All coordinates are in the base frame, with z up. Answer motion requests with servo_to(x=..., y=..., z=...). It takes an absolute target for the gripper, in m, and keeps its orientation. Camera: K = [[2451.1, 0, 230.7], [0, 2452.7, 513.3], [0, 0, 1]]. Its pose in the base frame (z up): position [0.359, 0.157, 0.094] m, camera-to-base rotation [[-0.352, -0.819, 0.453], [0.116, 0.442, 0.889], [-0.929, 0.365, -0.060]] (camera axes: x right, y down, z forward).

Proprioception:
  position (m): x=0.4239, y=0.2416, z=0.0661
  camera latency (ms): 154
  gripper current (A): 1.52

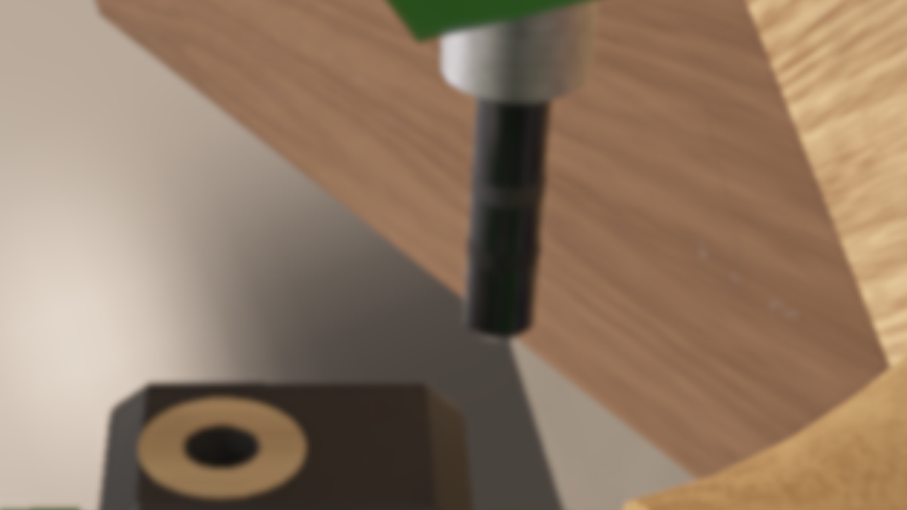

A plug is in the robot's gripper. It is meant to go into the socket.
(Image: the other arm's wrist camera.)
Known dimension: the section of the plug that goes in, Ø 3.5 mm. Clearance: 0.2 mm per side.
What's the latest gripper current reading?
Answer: 1.52 A

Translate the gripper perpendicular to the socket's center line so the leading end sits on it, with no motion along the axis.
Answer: servo_to(x=0.4262, y=0.2389, z=0.0794)
